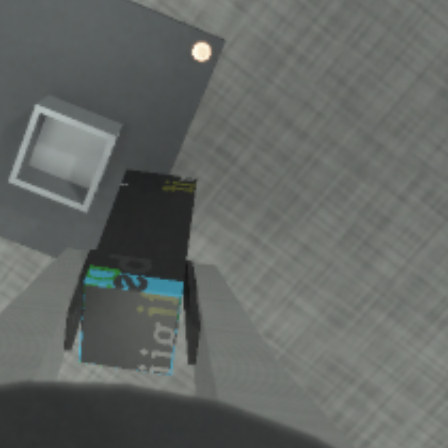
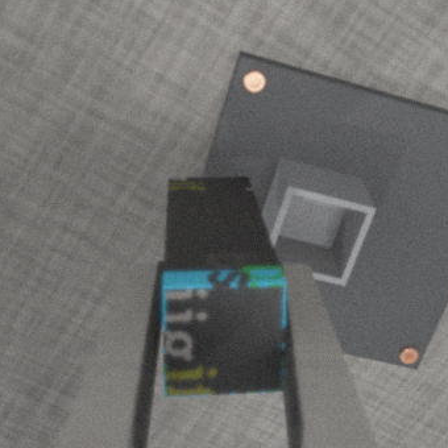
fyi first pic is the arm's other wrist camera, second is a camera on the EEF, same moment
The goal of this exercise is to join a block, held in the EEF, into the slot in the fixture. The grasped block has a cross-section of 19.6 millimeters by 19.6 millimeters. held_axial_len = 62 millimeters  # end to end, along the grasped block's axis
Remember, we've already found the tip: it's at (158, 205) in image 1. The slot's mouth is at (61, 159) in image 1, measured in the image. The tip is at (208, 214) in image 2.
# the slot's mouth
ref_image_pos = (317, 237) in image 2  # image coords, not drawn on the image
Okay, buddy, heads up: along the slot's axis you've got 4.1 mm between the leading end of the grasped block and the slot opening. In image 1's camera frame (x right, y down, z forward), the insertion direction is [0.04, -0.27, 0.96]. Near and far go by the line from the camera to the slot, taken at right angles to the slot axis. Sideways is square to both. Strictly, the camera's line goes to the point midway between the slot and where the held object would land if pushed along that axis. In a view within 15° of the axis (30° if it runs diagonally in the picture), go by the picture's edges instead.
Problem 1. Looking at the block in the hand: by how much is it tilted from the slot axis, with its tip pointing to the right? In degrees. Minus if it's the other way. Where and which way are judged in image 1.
0
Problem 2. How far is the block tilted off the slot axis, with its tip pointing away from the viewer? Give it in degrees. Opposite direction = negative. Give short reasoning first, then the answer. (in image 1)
Tip at (158, 205)
50 mm back along its center line: (135, 299)
If it were straight, that would be at (148, 271)
The difference has a component of 31.5 px away from the viewer
At about 4.32 px/mm, that's 31.5 / 4.32 = 7.3 mm
Its tail end leans asin(7.3 / 50) = 8° that way, so its tip points toward the viewer
=> -8
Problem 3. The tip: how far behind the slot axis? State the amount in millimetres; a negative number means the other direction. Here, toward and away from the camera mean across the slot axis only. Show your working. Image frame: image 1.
Image 1: tip at (158, 205), slot at (61, 159)
Image 2: tip at (208, 214), slot at (317, 237)
Let g be the gap along the axis, d the offset away from image 1's camera, and s the offset to the right in image 1
s ≈ 29.9 mm
In image 1 it looks -5.6 mm out along the axis: 0.28 g + 0.93 d - 0.25 s = -5.6
In image 2 it looks -13.0 mm out along the axis: 0.51 g - 0.71 d - 0.49 s = -13.0
Solving: g = 4.3 mm, d = 0.7 mm
=> 0.7
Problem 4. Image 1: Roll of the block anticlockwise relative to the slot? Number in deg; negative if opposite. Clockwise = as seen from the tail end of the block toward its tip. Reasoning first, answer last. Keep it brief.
Across its tip, its midline runs from (125, 201) to (191, 210)
Matched to the slot, that would run from (126, 193) to (189, 217)
So it's rolled about 15° anticlockwise
=> 15
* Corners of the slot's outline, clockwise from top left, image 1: (39, 112), (108, 140), (83, 205), (16, 178)
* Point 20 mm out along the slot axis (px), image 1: (48, 176)
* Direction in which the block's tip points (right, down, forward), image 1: [0.10, -0.39, 0.91]
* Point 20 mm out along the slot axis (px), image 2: (330, 279)
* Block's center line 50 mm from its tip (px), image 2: (220, 307)
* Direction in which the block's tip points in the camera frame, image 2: [-0.10, -0.21, 0.97]
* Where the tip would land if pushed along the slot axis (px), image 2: (208, 207)
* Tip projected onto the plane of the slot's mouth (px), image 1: (158, 201)
